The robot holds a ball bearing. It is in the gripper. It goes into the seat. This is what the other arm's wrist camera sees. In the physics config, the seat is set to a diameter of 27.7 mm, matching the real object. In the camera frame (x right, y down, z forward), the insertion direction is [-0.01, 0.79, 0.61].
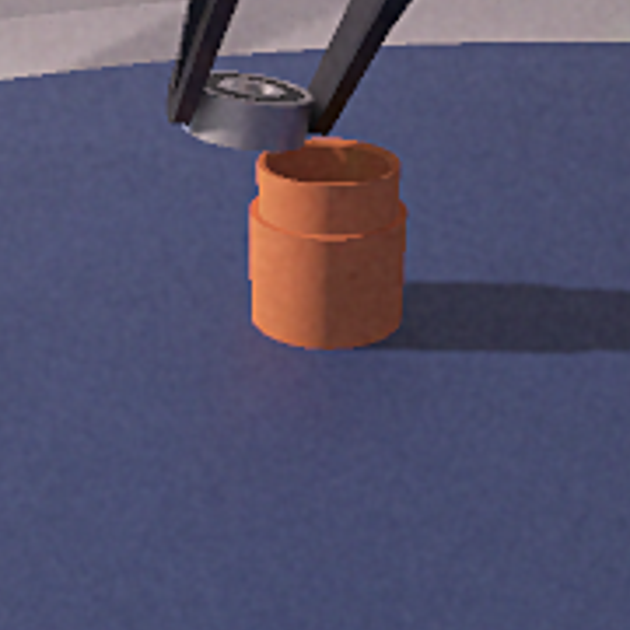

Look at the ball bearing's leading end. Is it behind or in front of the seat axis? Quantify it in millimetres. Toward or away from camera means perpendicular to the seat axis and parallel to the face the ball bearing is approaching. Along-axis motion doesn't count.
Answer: Can't tell exactly from this view: somewhere between 4.0 mm in front and 7.0 mm behind. A closer look or another angle would help.
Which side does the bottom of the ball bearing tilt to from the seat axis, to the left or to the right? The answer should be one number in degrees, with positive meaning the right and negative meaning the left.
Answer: -10
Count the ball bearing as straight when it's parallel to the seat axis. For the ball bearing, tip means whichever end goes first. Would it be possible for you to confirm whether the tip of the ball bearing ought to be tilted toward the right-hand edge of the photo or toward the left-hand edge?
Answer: It ought to be tilted toward the right-hand edge.
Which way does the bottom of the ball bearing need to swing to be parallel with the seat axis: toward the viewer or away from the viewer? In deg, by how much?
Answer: Away, 3°
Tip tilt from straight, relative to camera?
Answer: 3° toward the camera.
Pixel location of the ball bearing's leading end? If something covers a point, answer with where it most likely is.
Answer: (244, 132)
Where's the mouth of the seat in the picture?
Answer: (329, 161)
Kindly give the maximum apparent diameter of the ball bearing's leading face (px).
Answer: 123 px
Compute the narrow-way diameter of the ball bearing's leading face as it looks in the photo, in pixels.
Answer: 33 px
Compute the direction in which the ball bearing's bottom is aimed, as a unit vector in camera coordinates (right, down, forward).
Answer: [-0.18, 0.81, 0.56]
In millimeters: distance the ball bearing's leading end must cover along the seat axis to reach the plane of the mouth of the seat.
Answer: 7.0 mm
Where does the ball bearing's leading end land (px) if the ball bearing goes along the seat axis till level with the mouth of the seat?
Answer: (244, 161)
